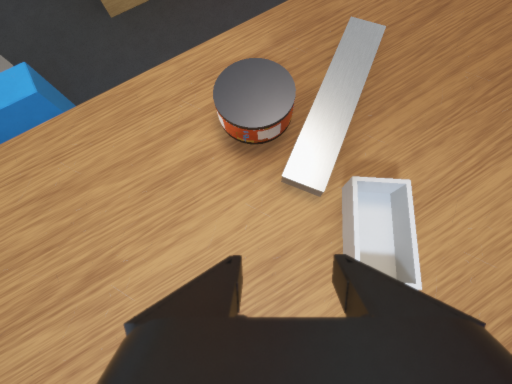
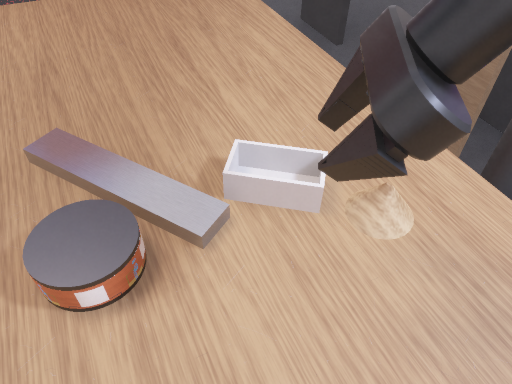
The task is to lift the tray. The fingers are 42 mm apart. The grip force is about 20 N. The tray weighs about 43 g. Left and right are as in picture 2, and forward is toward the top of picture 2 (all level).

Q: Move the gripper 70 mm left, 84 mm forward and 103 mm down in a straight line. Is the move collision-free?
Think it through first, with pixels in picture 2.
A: Path of the gripper's tip: [326, 146] to [225, 175]
Height above the table: 129 mm to 25 mm
After 140 mm, a finger hits the tray at [233, 154].
Answer: No
